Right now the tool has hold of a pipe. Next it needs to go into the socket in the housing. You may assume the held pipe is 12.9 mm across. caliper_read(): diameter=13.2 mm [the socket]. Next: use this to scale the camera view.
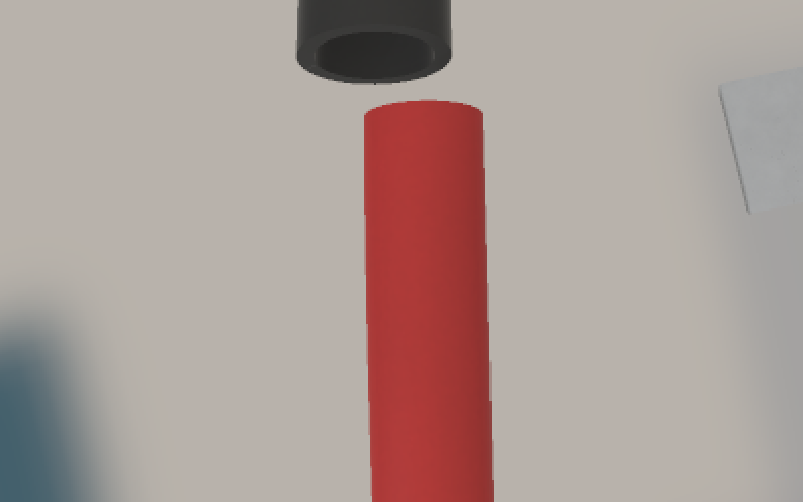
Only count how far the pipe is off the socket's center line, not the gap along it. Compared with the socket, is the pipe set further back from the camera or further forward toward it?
Further back
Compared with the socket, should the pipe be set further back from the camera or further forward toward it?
Further forward
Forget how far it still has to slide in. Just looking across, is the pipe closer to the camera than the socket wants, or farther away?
farther away
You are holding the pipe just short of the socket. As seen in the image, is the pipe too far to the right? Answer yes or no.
Yes
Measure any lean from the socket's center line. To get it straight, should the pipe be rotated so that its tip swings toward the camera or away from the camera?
Away from the camera
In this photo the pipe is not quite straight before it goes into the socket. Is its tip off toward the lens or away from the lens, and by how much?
Toward the lens, 4°
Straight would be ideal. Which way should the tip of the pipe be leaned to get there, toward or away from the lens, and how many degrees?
Away from the lens, 4°
